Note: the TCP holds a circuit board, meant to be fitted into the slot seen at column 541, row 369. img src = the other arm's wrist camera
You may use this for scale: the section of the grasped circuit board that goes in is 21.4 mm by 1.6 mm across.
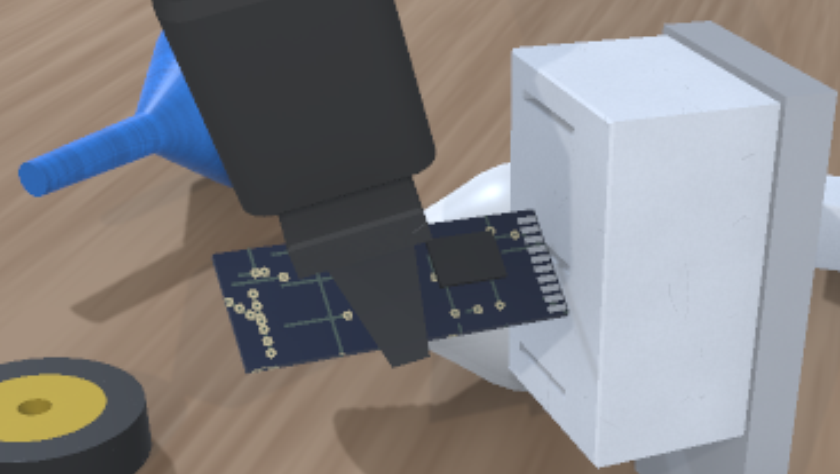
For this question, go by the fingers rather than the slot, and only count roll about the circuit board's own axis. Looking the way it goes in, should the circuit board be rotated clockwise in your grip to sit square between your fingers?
No
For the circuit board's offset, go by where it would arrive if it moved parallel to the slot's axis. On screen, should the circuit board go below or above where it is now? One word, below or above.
below
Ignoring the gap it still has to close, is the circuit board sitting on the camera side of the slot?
Yes
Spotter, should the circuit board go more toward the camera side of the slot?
No
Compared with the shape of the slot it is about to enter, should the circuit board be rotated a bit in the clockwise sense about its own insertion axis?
No
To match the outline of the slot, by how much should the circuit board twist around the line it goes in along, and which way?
Anticlockwise, 41°.
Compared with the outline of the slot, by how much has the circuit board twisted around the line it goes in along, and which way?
Clockwise, 41°.
